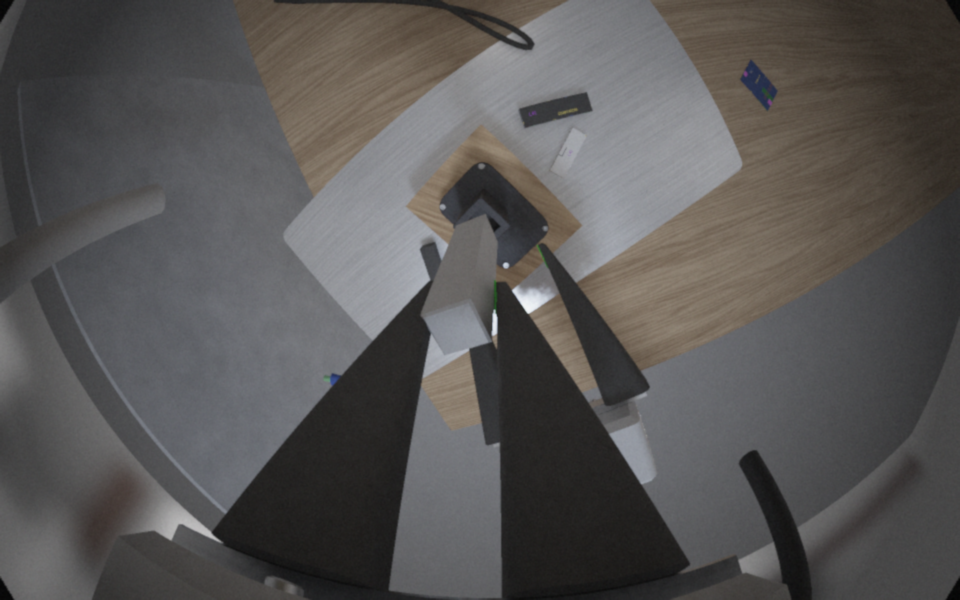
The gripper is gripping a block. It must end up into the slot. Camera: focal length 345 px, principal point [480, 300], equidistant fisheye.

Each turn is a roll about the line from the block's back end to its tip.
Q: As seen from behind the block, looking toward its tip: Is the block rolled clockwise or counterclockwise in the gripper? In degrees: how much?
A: counterclockwise, 24 degrees
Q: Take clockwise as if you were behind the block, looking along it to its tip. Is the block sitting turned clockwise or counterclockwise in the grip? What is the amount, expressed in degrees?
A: counterclockwise, 24 degrees
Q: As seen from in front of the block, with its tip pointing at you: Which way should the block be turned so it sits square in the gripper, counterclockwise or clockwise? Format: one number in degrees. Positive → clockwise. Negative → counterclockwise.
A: -24
